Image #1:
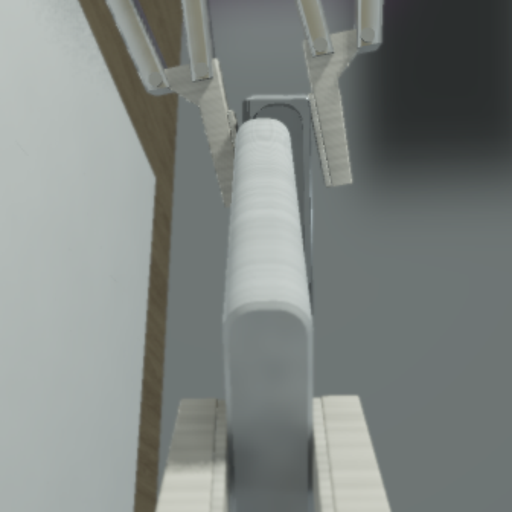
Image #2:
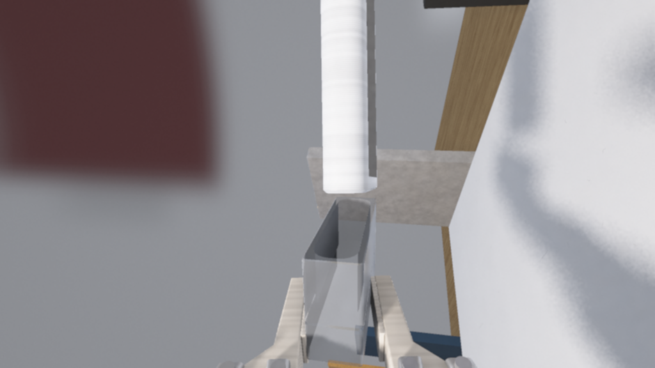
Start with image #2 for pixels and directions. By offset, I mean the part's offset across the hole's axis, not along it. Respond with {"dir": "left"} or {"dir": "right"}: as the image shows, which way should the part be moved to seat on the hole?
{"dir": "left"}
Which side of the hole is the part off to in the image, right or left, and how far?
Right, 3.2 mm
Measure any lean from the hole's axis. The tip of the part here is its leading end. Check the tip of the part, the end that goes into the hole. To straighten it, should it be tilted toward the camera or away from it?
Away from it
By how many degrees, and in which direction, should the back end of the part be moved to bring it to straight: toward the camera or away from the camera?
15°, toward the camera
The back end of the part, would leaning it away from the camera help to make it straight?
No
